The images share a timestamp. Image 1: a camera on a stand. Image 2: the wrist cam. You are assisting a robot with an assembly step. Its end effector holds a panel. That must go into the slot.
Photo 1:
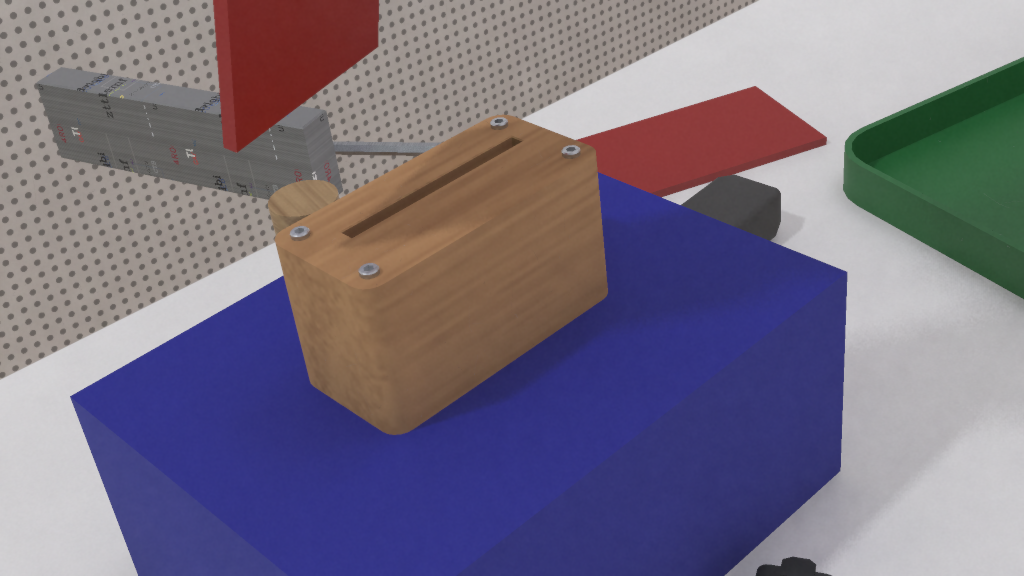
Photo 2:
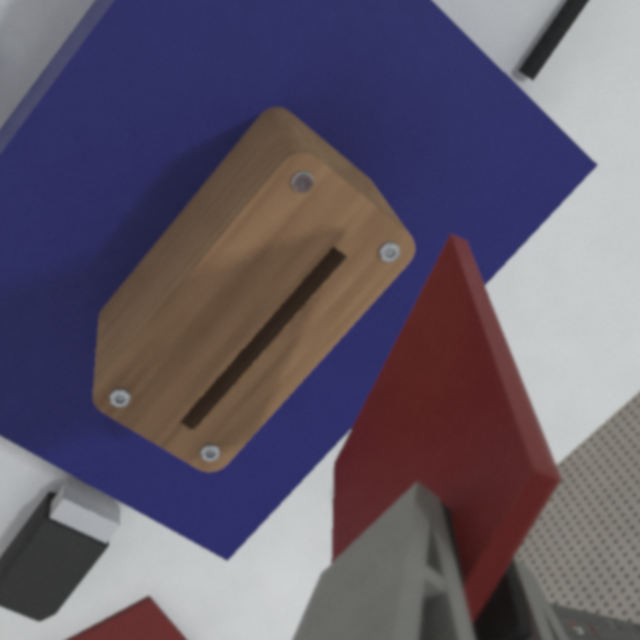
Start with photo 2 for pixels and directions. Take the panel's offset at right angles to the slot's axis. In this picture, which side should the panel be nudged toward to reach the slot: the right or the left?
It should be nudged toward the left.
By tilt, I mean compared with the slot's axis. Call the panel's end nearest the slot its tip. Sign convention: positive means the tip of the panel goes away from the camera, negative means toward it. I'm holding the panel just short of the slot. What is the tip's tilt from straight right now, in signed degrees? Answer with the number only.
8
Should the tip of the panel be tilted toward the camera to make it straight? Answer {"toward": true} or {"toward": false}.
{"toward": true}
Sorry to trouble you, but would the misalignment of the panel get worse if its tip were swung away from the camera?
Yes
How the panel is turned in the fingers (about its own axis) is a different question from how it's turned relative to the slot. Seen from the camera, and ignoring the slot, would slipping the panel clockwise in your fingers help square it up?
Yes
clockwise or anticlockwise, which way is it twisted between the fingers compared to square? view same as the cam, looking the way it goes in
anticlockwise
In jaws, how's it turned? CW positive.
-17°
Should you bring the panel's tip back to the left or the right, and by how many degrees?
The left, 9°
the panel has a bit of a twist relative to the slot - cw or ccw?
ccw
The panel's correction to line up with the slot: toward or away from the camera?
Away
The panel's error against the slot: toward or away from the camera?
Toward
